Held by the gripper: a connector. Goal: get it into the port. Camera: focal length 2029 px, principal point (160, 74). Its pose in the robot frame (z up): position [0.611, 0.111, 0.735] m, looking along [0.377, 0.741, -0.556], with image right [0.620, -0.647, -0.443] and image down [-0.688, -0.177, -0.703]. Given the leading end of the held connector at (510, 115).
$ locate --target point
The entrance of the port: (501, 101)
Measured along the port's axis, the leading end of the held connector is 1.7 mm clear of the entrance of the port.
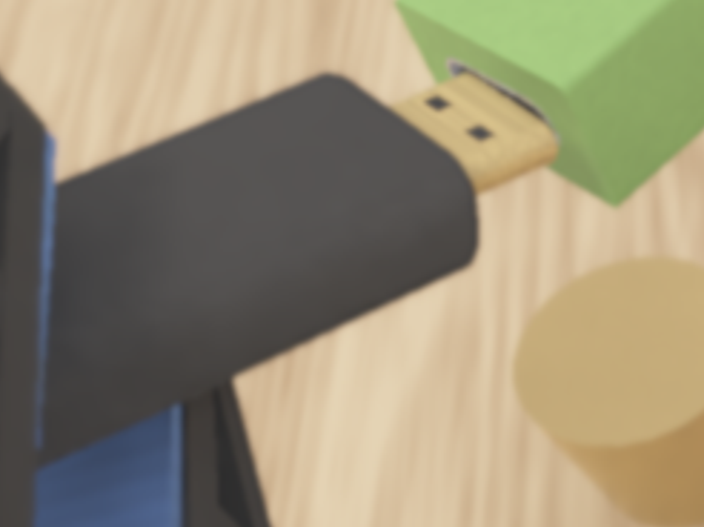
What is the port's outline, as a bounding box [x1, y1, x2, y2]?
[451, 62, 555, 141]

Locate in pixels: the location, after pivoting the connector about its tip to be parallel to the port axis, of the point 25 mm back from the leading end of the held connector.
(152, 428)

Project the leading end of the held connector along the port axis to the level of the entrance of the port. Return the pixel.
(534, 95)

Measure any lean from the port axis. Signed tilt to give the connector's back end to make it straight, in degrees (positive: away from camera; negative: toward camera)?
+13°

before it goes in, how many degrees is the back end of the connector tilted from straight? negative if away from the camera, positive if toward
+13°

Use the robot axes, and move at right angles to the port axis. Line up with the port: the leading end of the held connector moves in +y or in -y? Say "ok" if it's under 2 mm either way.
+y

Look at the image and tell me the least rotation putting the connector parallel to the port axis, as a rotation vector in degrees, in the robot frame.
[-5, -20, 0]

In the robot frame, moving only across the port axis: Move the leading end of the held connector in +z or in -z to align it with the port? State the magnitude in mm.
-z, 2.6 mm

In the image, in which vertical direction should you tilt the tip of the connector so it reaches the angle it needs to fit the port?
Up

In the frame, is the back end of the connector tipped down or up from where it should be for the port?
up

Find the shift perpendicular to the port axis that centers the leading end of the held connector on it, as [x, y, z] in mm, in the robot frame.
[1.0, 4.1, -2.6]

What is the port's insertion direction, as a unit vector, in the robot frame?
[0.97, -0.24, 0.00]

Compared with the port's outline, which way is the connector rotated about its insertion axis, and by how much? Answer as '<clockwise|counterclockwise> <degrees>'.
clockwise 5

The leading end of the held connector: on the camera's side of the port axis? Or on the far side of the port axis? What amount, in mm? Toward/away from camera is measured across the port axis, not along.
Camera's side, 4.9 mm

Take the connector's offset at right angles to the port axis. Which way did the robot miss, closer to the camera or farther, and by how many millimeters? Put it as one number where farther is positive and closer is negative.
-4.9 mm
